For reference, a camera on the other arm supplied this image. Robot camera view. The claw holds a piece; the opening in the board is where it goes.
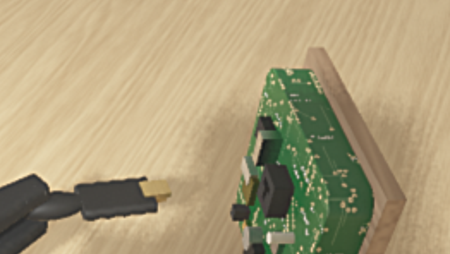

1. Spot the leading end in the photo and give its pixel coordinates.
(167, 192)
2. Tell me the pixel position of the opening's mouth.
(265, 191)
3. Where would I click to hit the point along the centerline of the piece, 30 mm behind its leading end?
(68, 203)
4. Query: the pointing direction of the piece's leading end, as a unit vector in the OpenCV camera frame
[0.96, -0.12, 0.25]
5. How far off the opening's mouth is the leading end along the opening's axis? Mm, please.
30 mm
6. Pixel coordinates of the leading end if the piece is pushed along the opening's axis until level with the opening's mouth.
(266, 194)
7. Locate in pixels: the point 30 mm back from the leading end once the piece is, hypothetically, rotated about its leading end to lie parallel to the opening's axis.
(65, 191)
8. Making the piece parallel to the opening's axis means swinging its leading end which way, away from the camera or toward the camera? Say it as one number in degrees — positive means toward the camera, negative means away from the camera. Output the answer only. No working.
10
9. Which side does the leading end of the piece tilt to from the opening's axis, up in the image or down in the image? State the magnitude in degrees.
up, 7°
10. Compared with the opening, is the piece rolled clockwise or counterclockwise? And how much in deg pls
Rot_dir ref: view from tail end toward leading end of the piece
Hard to tell from this view: somewhere between 26° clockwise and 16° counterclockwise. A closer look or another angle would help.
